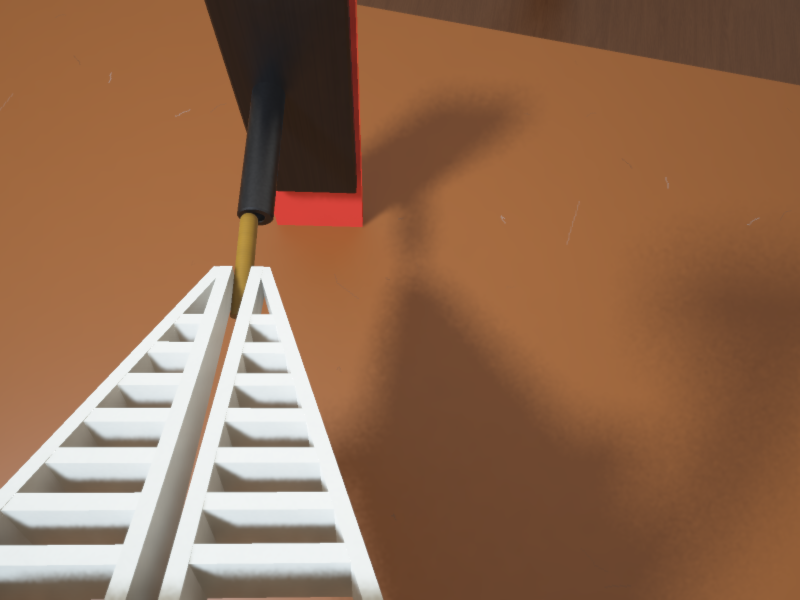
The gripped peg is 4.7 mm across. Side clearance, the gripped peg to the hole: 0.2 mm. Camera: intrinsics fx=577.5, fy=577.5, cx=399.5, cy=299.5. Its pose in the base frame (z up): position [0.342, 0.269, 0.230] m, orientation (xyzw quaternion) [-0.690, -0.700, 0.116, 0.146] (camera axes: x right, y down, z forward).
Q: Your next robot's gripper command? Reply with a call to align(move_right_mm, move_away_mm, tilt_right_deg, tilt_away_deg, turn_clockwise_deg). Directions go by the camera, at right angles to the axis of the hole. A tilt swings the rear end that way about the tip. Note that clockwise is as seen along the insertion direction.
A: align(1.5, 1.8, -1, 0, 0)

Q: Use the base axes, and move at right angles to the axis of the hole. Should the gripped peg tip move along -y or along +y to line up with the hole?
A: +y

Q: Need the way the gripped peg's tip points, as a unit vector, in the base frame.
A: [-1.00, -0.01, 0.01]

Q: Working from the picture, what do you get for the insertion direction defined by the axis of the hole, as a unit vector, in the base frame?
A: [-1.00, 0.00, 0.00]

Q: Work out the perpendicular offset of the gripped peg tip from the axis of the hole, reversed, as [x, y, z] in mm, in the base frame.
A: [0.0, 1.0, -2.1]

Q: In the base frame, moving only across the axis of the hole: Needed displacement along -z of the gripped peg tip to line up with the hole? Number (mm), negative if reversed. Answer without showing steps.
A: 2.1
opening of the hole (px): (255, 217)
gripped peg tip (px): (249, 214)
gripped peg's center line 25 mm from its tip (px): (241, 302)
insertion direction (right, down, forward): [0.01, -0.93, 0.36]
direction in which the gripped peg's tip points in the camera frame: [-0.01, -0.93, 0.36]
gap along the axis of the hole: 0.2 mm
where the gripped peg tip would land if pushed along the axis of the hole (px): (249, 213)
